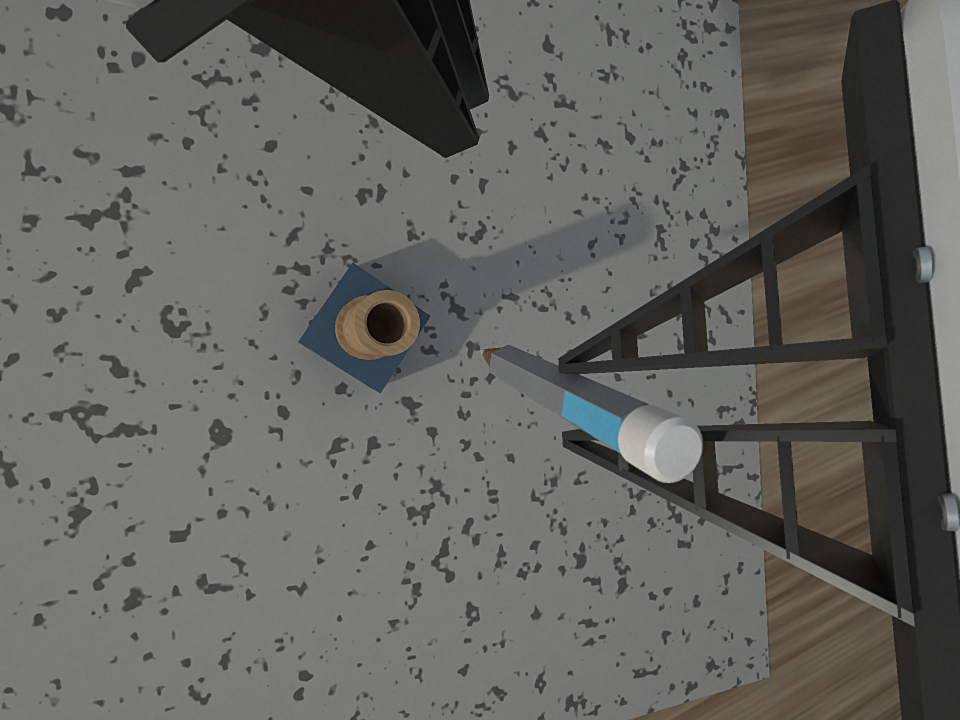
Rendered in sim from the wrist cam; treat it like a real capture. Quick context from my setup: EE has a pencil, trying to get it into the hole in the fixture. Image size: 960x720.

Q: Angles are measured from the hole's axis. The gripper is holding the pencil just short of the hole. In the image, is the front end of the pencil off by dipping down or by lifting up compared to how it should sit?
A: up
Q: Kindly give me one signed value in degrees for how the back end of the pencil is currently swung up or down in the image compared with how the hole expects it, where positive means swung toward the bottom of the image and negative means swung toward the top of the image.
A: +9°
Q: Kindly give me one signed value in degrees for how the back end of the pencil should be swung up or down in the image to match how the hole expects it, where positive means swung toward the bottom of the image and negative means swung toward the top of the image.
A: -9°
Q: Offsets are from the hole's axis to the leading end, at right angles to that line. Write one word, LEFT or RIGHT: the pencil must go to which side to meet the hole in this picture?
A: LEFT
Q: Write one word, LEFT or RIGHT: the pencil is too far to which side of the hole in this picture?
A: RIGHT
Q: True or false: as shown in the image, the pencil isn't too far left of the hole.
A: True
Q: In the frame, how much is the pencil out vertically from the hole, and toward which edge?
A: 8.2 mm, toward the bottom edge
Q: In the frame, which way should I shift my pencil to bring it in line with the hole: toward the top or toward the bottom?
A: top
